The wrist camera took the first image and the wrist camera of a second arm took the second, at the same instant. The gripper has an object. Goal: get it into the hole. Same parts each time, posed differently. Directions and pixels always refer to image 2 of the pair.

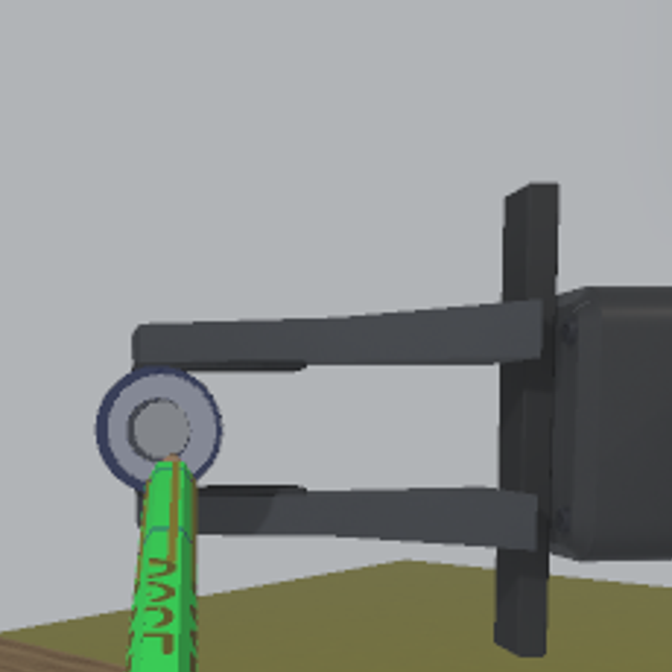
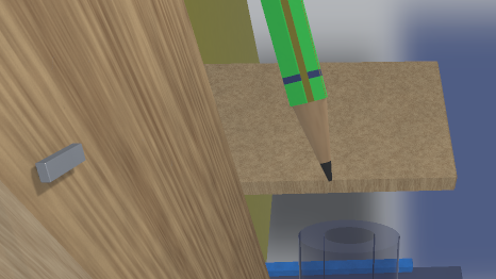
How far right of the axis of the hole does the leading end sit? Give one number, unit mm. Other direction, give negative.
-4.0

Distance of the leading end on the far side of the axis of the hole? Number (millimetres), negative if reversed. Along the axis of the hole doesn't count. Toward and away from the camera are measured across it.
-2.3

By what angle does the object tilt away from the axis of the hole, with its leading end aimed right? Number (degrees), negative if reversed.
15

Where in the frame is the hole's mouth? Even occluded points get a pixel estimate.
[349, 235]

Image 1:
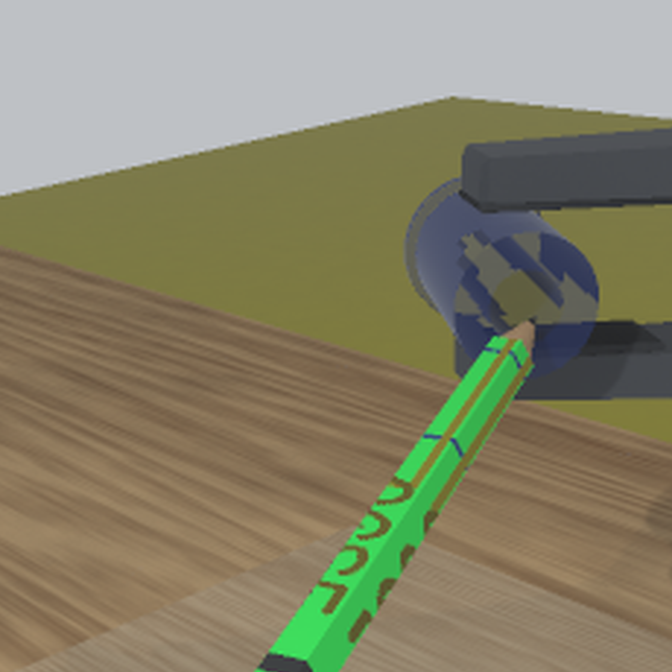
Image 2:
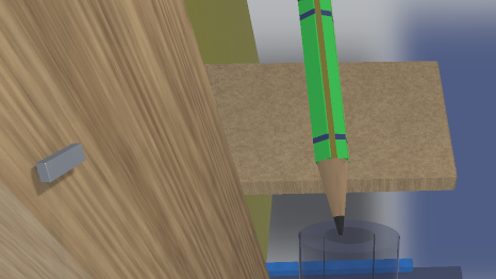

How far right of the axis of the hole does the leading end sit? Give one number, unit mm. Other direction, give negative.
-1.8

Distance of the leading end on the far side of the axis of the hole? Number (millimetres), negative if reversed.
-1.1

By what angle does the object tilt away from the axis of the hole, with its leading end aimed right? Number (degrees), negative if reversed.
7

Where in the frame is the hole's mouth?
[349, 235]

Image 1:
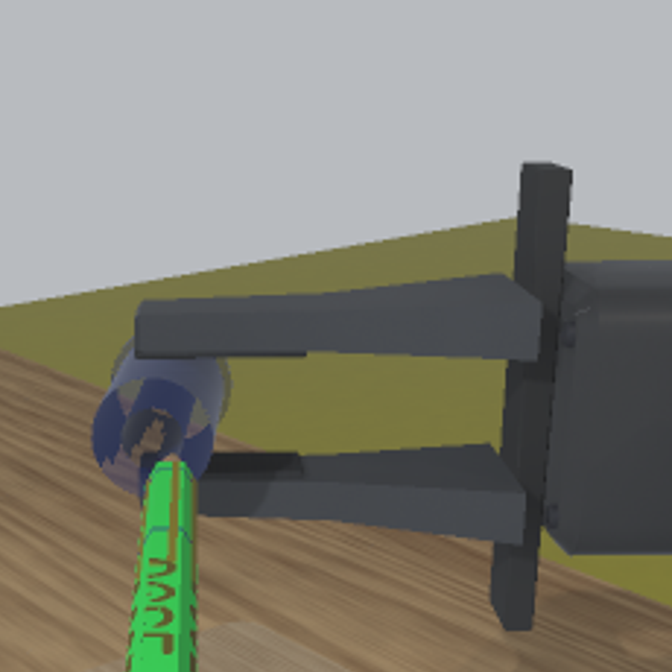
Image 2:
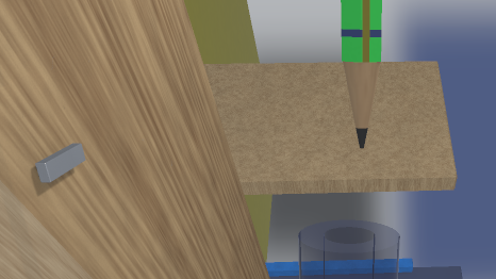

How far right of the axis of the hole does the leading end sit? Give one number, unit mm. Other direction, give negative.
2.2

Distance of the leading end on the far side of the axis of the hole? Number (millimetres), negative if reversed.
-5.4

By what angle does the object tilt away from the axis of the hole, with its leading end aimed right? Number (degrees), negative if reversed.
1

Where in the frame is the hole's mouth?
[349, 235]

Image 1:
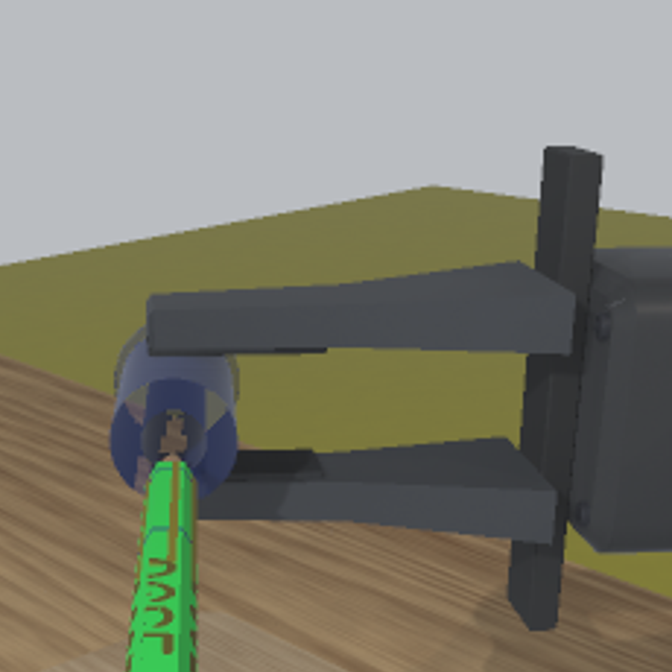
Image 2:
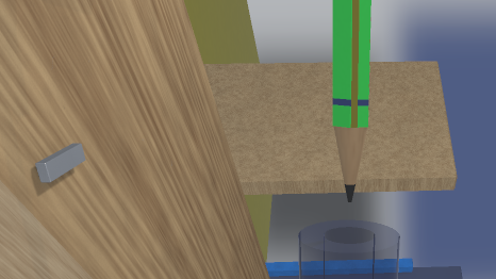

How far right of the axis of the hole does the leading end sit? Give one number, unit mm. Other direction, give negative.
0.0

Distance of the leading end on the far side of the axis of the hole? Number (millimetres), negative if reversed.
0.0

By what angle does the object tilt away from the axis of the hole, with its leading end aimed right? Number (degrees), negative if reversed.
0

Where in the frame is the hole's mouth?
[349, 235]
